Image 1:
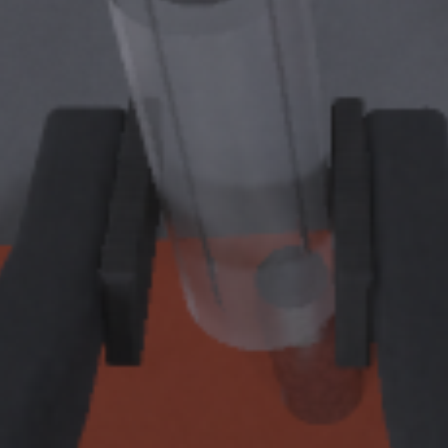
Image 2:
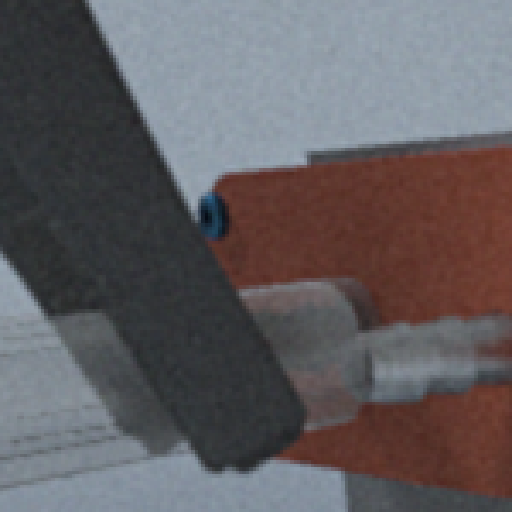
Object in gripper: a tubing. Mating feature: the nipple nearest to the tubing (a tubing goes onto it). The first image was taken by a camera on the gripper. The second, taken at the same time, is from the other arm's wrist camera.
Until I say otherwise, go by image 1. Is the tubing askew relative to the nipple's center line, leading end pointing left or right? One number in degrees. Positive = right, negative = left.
-3
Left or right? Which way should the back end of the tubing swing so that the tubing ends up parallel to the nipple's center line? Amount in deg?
left, 3°
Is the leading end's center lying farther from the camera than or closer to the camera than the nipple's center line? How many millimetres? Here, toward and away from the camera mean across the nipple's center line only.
closer, 1.7 mm
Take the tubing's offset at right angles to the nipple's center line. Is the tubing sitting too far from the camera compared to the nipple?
No
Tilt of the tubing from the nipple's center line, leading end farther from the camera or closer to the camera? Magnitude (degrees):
closer, 1°
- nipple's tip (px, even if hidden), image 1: (291, 276)
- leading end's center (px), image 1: (264, 283)
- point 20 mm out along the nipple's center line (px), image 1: (256, 148)
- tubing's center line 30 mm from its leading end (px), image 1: (221, 61)
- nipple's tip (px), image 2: (357, 370)
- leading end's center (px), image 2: (334, 351)
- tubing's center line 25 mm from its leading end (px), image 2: (57, 398)
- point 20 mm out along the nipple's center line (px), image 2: (152, 401)
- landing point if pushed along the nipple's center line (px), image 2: (364, 346)
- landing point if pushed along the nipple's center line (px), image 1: (269, 301)
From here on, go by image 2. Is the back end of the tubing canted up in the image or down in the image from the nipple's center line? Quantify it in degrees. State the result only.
down, 1°
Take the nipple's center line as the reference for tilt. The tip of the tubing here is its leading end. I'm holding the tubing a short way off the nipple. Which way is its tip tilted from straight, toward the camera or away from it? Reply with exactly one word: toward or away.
toward
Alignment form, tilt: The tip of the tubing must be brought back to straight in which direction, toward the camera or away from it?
The tip must be brought back 3° away from the camera.
